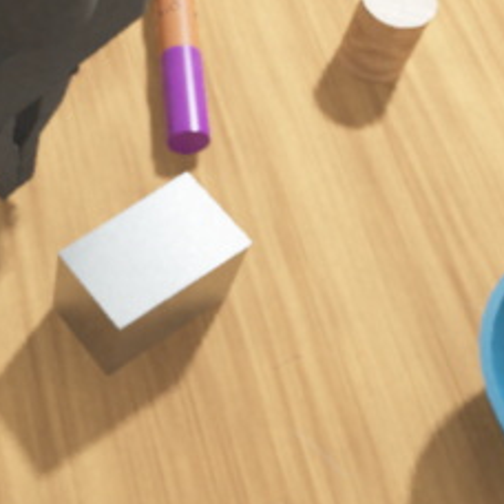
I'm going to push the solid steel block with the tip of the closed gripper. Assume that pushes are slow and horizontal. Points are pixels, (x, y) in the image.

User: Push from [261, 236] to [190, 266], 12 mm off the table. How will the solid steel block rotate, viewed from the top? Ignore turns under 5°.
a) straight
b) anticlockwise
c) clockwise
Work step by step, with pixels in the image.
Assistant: In the image, it goes mostly left.
The center of mass is at [146, 276]. Projected to the push's height, it's at [143, 286].
The push's line passes through the center of mass.
Pushing left, through the center of mass, slides it with almost no turn.
Answer: a
